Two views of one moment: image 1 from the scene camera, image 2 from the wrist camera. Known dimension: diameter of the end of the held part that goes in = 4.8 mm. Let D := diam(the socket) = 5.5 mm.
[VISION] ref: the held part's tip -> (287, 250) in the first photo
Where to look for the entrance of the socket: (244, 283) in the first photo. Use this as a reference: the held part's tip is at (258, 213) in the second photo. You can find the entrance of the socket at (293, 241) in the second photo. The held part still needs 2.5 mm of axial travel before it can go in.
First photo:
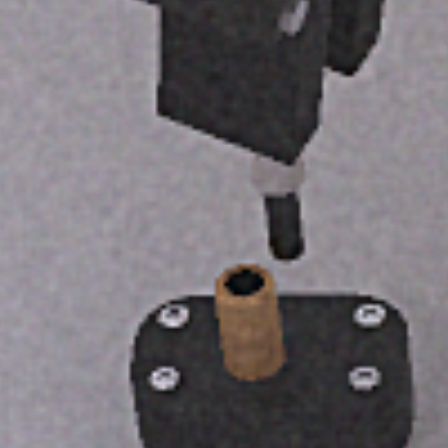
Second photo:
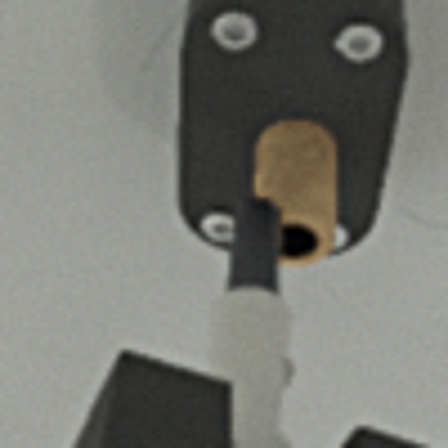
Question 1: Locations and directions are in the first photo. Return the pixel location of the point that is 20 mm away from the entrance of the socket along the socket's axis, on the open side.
(229, 175)
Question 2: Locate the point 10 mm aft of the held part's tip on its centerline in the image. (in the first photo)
(280, 196)
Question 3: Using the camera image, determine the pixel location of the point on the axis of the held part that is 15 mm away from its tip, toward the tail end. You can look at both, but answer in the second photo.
(250, 328)
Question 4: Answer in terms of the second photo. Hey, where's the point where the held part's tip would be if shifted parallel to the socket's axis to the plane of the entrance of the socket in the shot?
(259, 195)
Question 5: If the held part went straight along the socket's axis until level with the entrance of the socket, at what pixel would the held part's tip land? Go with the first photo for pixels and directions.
(289, 263)
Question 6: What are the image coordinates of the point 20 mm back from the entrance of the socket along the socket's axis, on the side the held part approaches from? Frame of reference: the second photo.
(286, 394)
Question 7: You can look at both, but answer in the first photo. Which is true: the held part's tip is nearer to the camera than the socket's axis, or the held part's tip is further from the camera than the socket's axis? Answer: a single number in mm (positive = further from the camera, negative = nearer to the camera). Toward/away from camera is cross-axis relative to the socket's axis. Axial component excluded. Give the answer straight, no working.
2.8
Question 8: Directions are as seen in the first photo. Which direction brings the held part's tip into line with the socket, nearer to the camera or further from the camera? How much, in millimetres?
nearer, 2.8 mm
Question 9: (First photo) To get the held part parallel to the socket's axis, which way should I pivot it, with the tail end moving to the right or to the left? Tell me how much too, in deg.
0.0 degrees
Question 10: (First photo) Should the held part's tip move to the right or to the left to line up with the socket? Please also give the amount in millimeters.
left, 6.5 mm
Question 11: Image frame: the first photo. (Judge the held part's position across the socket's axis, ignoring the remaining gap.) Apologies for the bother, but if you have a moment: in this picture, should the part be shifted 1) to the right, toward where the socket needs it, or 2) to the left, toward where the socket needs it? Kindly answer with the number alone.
2
